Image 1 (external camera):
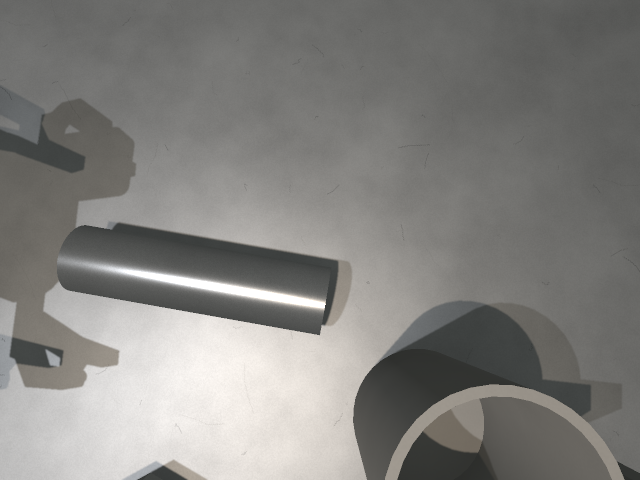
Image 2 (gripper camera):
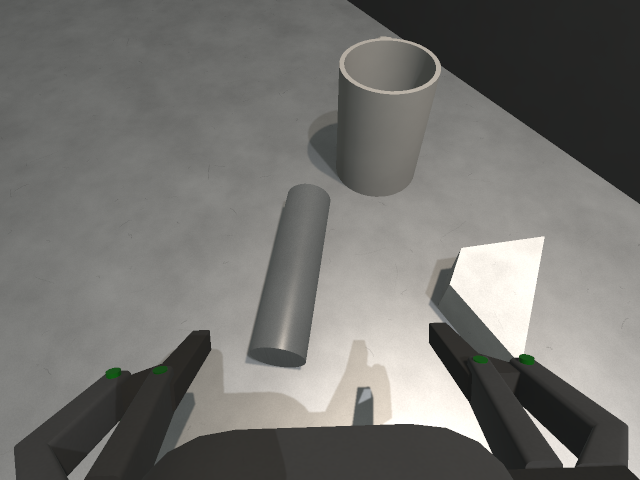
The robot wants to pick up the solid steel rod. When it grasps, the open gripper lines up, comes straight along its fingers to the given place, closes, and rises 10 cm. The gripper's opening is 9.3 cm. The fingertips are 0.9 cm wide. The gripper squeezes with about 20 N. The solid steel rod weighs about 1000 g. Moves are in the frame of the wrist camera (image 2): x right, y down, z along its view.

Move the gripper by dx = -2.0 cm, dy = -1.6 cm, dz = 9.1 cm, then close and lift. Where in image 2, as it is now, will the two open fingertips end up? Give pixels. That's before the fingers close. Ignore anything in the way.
(218, 280) and (359, 275)

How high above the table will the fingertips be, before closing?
3.5 cm

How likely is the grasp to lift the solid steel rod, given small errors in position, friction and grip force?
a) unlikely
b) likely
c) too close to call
a

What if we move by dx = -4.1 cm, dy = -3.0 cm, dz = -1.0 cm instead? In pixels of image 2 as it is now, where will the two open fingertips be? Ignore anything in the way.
(101, 272) and (334, 265)

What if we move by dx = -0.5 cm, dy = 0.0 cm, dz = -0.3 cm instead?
(195, 341) and (417, 334)

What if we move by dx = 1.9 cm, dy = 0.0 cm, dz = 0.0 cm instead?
(256, 340) and (474, 333)

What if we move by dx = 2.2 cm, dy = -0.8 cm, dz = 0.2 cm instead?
(262, 319) and (477, 312)
